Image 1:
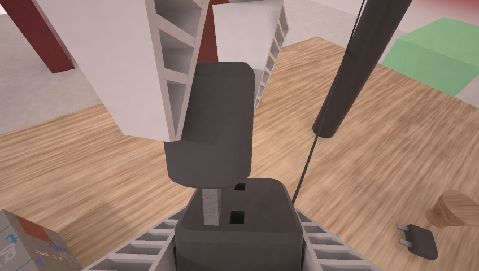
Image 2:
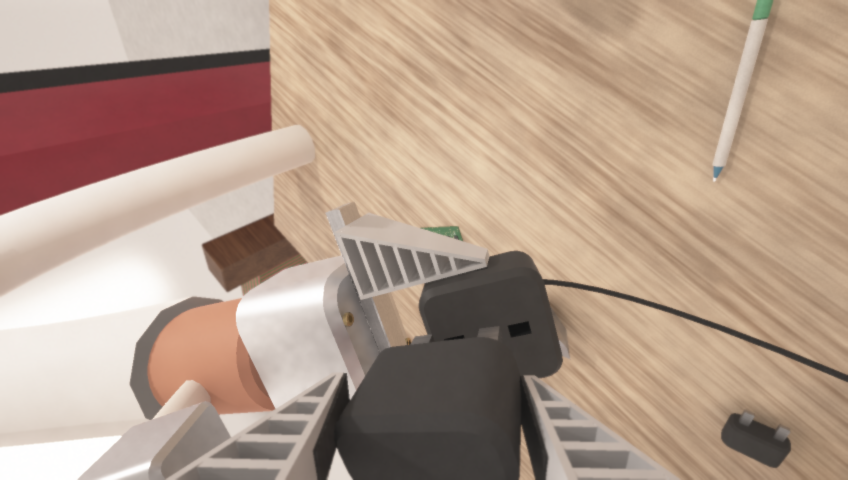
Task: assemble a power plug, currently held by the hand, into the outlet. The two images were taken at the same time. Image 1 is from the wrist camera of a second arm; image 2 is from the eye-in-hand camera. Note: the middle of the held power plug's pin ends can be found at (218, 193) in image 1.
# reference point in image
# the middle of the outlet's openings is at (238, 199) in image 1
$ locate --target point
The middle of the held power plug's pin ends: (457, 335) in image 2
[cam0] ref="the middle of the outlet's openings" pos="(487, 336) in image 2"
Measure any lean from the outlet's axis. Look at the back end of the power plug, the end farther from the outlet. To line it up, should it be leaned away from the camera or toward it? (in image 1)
Away

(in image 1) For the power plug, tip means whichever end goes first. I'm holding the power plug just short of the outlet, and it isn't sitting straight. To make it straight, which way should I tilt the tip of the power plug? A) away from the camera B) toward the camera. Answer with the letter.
B

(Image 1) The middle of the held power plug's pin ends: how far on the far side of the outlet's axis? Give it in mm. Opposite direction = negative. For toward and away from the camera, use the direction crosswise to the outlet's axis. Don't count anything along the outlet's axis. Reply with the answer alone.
-7.5

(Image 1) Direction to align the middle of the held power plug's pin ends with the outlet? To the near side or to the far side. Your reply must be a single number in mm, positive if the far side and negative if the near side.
+7.5
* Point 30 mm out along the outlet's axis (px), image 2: (492, 402)

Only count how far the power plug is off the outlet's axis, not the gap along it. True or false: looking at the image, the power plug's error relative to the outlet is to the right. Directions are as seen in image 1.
False

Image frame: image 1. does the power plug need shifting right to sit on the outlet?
yes
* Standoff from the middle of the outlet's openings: 7.0 mm

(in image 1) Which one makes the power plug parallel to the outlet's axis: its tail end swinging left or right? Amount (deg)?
0°

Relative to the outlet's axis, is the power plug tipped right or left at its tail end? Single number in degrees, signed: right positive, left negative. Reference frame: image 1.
0

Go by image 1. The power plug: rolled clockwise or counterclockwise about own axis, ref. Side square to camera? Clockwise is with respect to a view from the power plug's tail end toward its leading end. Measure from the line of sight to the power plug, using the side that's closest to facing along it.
Clockwise
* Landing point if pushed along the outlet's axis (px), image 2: (458, 324)

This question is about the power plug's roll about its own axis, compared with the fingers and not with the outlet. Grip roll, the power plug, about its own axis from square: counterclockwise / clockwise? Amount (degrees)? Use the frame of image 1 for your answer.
Counterclockwise, 17°
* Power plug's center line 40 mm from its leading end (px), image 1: (215, 74)
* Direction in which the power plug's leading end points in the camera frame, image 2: [0.26, -0.32, 0.91]
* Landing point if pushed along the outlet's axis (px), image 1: (219, 211)
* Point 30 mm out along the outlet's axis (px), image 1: (238, 125)

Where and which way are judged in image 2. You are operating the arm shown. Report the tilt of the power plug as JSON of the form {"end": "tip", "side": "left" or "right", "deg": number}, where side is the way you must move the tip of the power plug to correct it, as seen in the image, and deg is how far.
{"end": "tip", "side": "left", "deg": 9}

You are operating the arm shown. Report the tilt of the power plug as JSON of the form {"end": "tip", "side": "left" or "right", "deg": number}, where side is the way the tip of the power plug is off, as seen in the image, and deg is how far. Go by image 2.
{"end": "tip", "side": "right", "deg": 9}
